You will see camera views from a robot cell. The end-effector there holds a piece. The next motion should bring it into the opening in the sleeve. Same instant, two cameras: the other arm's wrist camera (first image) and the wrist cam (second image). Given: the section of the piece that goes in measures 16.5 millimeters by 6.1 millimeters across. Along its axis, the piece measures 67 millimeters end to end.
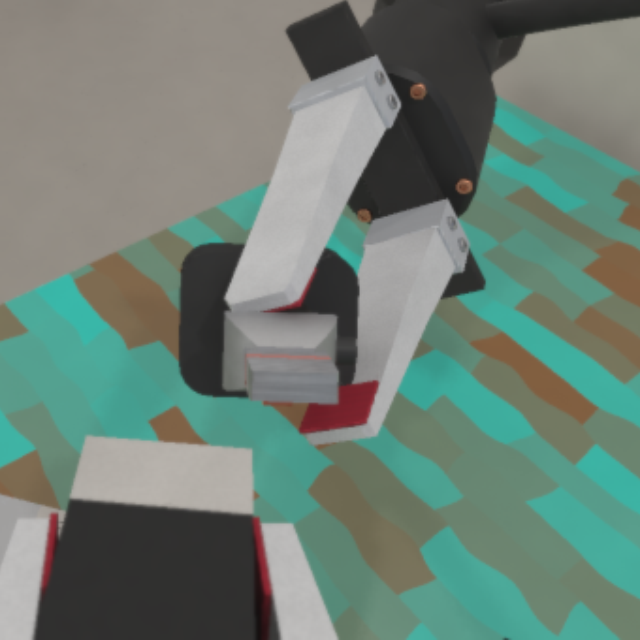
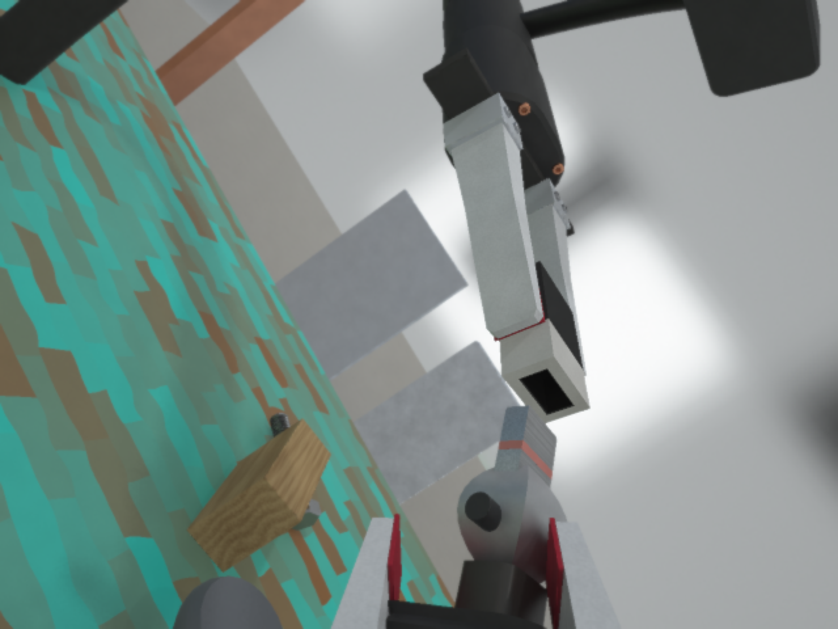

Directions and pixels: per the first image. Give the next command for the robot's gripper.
Swing the piece's back end 4° right and 16° closer to the camera, pivoting on its tip. Move the piece 21.9 mm left and 2.6 mm farther from the camera. Then guide it straight in.
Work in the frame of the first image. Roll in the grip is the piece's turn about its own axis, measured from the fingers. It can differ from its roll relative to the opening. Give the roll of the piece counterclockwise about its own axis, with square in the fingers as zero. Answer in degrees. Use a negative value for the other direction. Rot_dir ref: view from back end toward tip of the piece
31
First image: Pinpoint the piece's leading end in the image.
(294, 387)
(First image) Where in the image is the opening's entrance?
(167, 484)
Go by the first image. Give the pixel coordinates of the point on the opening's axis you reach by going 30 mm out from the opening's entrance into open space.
(179, 384)
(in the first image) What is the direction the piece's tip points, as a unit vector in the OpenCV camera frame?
[-0.07, 0.10, -0.99]
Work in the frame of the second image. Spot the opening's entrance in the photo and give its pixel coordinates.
(547, 392)
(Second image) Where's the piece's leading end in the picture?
(532, 421)
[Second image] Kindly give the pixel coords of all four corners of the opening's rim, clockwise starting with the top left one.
(520, 379), (546, 369), (572, 405), (547, 414)
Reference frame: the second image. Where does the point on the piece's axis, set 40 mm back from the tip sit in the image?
(504, 588)
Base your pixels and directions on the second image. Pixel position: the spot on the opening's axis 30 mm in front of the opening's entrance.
(558, 479)
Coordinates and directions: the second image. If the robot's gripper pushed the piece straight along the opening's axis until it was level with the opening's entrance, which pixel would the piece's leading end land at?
(524, 344)
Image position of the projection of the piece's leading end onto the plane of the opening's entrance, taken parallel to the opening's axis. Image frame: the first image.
(302, 478)
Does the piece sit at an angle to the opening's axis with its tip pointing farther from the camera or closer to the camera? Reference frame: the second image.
Closer
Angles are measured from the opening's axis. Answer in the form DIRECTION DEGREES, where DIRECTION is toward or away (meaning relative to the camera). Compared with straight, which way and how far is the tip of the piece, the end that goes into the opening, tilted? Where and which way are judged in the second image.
toward 9
